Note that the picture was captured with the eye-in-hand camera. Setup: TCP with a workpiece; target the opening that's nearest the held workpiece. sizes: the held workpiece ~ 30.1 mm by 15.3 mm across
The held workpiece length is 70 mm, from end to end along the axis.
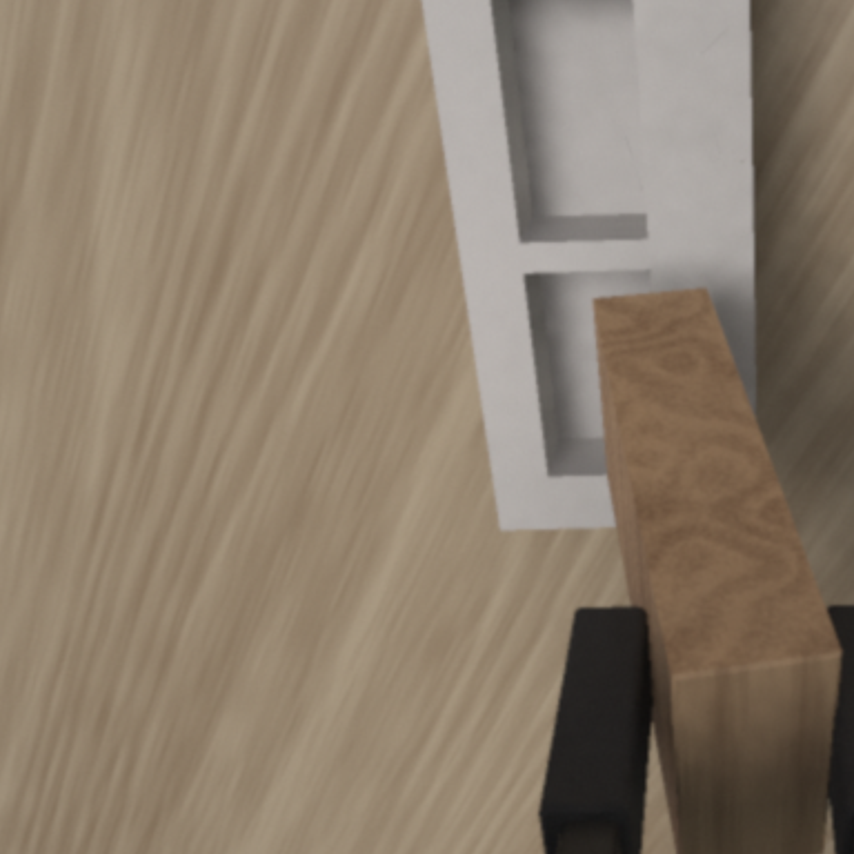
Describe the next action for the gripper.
Tilt the workpiece's back end 12° left and 7° closer to the camera, pivoting on its tip. Move the workpiece 8.5 mm left and 5.7 mm farther from the camera. Then slide it straight in.
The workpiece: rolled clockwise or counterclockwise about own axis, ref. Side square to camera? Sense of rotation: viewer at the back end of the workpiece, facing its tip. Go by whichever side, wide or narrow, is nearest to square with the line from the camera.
Clockwise
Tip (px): (654, 388)
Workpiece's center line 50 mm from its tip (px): (718, 633)
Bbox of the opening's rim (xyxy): [523, 269, 663, 476]
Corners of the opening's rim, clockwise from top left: (523, 273), (650, 269), (663, 473), (547, 476)
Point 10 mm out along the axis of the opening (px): (590, 405)
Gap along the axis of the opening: 12.7 mm
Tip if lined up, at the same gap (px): (588, 413)
